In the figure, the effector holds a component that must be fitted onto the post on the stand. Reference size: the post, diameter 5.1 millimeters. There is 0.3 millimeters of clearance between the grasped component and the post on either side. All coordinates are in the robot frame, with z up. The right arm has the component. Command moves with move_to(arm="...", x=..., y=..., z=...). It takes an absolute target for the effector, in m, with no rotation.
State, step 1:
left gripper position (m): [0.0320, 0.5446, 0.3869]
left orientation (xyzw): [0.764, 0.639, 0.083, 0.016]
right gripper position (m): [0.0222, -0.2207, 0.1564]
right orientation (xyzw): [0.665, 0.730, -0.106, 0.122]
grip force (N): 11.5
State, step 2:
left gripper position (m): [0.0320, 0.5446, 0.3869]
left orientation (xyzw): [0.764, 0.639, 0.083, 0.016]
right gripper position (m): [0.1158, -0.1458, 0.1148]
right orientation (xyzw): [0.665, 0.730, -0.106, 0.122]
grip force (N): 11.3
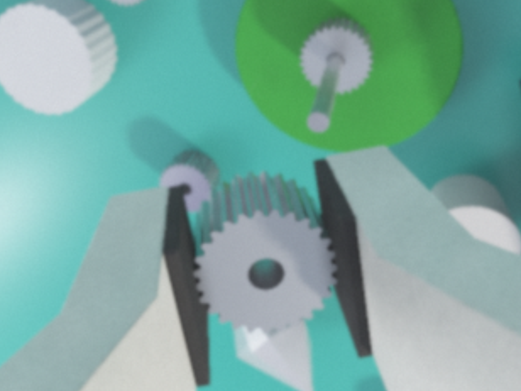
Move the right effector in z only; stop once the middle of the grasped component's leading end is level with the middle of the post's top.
move_to(arm="right", x=0.1158, y=-0.1458, z=0.0728)
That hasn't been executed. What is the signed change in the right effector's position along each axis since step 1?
[0.0936, 0.0749, -0.0416]
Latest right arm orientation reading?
[0.665, 0.730, -0.106, 0.122]
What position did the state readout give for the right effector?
[0.1158, -0.1458, 0.1148]
